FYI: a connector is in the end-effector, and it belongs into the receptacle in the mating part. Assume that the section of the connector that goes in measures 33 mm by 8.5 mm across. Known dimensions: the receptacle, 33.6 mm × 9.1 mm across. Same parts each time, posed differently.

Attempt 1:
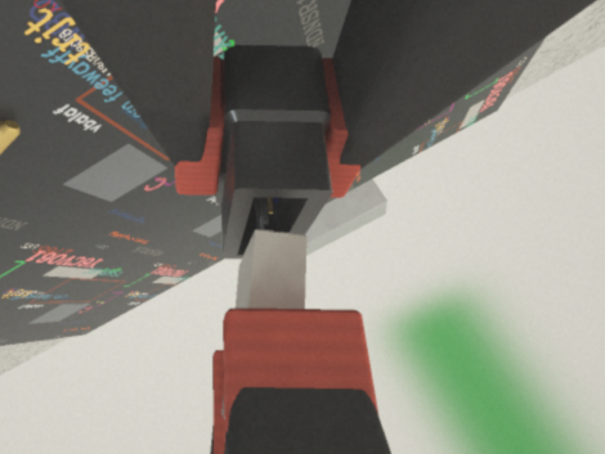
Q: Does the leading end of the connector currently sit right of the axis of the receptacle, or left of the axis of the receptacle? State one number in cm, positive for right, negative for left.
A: 0.0

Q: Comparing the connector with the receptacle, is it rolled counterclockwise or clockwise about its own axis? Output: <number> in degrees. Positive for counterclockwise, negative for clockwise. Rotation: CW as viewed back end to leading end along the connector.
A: 0

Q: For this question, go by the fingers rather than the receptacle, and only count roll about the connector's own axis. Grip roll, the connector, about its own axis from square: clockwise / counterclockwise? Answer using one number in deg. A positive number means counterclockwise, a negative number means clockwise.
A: 0

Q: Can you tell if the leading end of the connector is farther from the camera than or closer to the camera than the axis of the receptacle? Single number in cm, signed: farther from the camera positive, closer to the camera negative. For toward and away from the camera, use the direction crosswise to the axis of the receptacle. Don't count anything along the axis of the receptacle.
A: 0.2
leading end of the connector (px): x=267, y=252
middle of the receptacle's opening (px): x=266, y=231
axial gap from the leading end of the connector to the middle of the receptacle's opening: 0.4 cm

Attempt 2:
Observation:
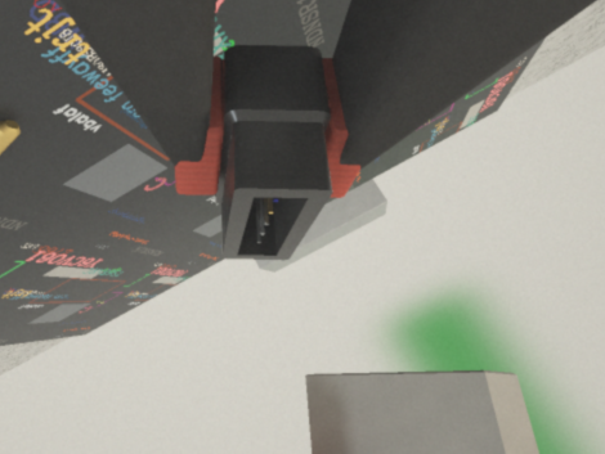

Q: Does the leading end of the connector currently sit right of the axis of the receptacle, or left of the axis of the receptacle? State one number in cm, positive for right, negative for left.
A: 2.0

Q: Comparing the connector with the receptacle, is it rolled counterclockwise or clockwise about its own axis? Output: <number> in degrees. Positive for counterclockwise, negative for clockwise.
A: -33
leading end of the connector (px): x=396, y=373
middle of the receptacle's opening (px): x=266, y=231
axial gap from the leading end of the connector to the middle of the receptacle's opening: 2.5 cm

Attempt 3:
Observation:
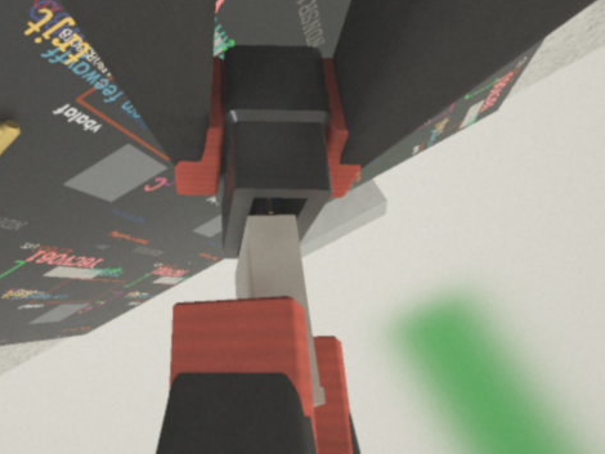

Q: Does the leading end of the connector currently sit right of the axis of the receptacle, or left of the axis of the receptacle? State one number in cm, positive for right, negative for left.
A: -0.1

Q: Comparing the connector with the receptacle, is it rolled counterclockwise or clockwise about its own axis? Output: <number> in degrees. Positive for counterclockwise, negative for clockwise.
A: 0

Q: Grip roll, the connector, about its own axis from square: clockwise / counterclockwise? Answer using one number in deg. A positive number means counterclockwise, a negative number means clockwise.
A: -23

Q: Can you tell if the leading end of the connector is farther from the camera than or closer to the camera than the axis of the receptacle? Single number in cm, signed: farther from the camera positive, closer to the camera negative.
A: 0.6
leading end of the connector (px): x=260, y=248
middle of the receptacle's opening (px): x=266, y=231
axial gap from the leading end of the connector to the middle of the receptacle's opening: 0.1 cm

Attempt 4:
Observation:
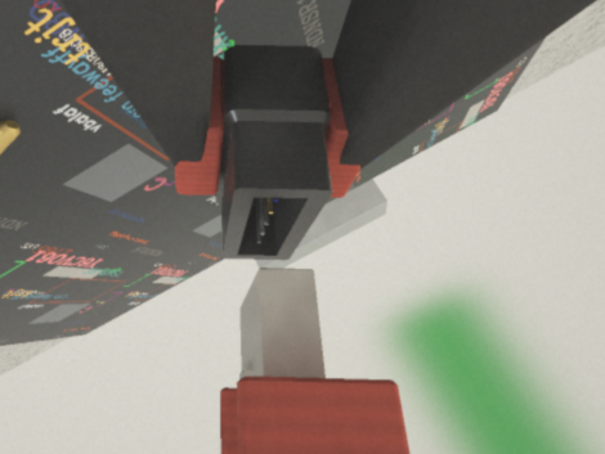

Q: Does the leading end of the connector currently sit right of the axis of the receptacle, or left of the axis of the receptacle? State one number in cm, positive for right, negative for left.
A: 0.0

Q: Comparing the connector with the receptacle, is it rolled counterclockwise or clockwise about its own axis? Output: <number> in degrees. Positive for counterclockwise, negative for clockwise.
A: 0

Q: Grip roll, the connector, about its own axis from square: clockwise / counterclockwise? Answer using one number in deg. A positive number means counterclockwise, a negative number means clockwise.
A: 0

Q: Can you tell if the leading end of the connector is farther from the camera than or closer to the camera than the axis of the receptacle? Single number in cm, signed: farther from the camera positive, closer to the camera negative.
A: 0.0
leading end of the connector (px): x=270, y=291
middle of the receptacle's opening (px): x=266, y=231
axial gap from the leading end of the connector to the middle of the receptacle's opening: 1.2 cm

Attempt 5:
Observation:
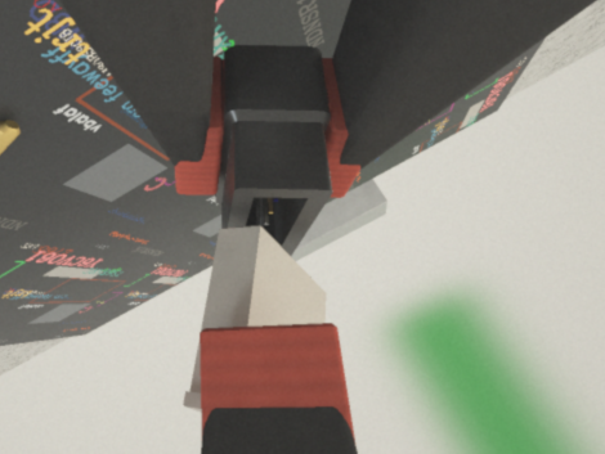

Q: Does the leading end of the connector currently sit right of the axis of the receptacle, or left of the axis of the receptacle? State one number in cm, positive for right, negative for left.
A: 0.2

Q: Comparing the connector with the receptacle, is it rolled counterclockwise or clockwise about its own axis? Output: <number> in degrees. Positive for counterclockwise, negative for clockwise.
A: 33

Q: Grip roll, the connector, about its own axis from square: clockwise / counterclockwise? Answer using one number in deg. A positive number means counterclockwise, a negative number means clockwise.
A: 22

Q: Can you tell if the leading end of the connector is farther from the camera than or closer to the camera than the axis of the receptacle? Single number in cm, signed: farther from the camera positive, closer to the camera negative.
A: 0.6
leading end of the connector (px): x=277, y=262
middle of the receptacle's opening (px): x=266, y=231
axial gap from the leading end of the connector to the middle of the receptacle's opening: 0.5 cm
